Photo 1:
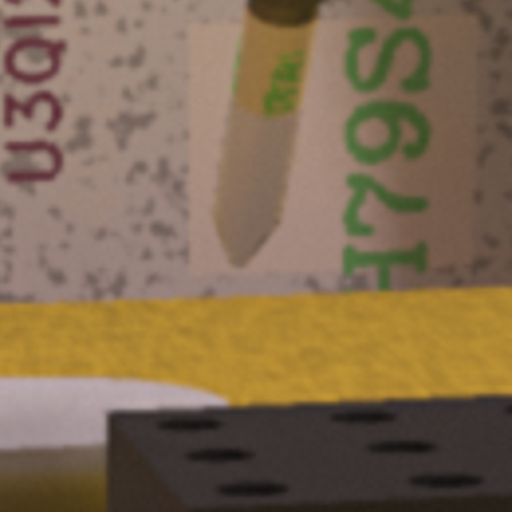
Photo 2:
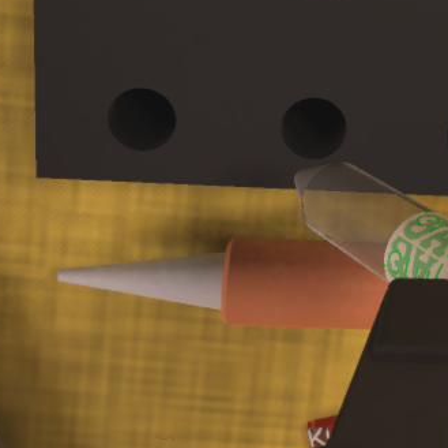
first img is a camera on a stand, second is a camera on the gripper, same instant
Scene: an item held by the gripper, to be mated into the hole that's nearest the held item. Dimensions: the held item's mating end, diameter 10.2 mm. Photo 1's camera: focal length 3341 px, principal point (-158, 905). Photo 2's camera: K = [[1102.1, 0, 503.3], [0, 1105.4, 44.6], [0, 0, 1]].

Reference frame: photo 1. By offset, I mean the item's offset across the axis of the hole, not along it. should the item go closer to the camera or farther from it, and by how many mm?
closer to the camera, 0.8 mm

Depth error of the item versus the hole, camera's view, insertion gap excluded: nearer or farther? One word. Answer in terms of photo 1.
farther

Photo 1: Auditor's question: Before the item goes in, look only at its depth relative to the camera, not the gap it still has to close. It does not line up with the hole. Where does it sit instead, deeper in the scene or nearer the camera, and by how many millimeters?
Deeper in the scene, 0.8 mm

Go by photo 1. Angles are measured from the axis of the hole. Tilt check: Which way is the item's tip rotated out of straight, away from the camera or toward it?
The tip is rotated 31.0° away from the camera.

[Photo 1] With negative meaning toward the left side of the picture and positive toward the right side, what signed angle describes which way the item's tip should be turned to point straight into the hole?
+7.8°

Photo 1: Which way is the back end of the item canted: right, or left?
It's canted right.

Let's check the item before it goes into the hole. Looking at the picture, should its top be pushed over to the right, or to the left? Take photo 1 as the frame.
Left

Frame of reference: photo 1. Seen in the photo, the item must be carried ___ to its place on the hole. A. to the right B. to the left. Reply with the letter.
B

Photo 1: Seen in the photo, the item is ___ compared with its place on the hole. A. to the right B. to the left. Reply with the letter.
A
